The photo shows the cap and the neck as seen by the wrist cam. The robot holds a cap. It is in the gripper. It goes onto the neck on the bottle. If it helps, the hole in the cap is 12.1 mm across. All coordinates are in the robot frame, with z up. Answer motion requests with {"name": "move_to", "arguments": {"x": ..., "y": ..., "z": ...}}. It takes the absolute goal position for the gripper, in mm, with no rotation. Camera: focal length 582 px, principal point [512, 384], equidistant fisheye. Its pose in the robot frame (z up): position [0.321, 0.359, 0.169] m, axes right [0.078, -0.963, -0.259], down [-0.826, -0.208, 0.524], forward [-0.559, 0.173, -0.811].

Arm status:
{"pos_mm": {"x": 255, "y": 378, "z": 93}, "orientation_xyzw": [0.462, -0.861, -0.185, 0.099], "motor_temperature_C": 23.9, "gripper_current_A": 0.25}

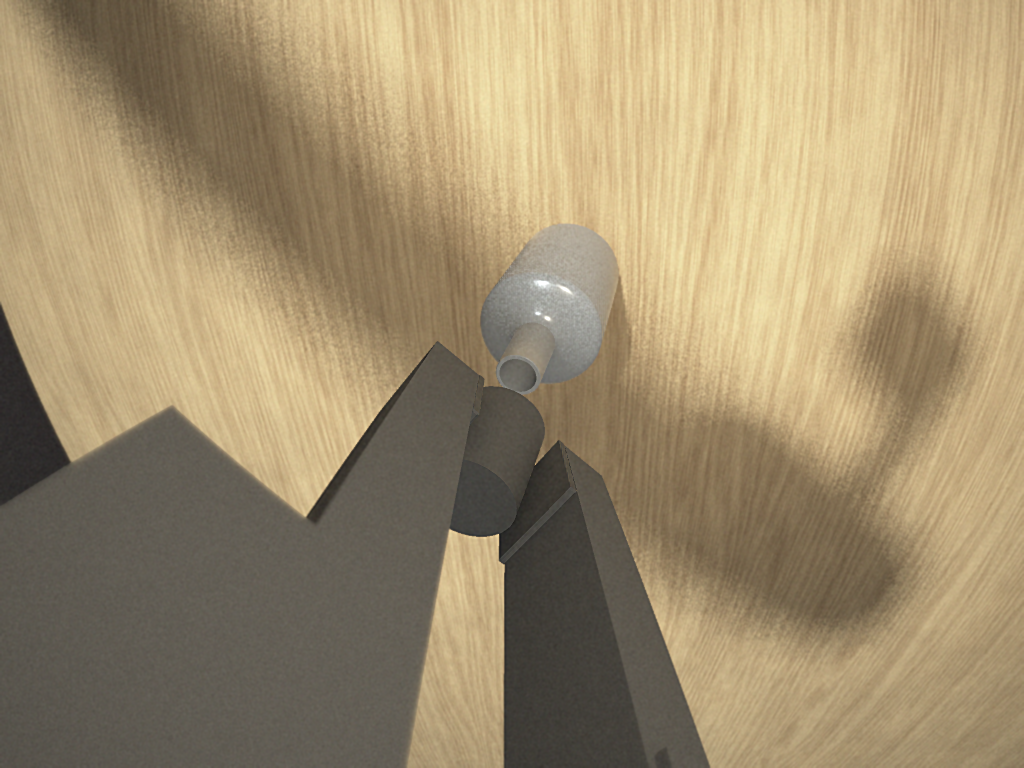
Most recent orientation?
[0.462, -0.861, -0.185, 0.099]
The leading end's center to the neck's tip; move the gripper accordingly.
{"name": "move_to", "arguments": {"x": 251, "y": 380, "z": 70}}
